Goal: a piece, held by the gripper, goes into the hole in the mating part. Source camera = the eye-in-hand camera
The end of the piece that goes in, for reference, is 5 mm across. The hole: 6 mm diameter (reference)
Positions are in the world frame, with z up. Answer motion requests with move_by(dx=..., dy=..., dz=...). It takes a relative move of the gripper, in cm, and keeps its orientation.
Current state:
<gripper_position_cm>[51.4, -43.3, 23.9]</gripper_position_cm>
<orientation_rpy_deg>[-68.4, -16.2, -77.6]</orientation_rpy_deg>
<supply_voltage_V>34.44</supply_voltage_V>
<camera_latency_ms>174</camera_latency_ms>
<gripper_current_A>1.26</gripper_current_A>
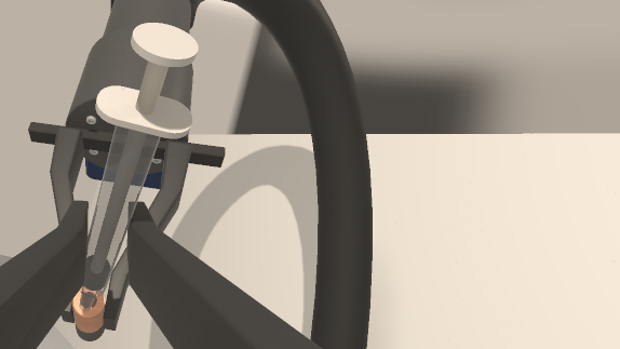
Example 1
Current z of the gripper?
23.9
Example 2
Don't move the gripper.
move_by(dx=0.0, dy=0.0, dz=0.0)
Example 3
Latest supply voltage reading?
34.44 V
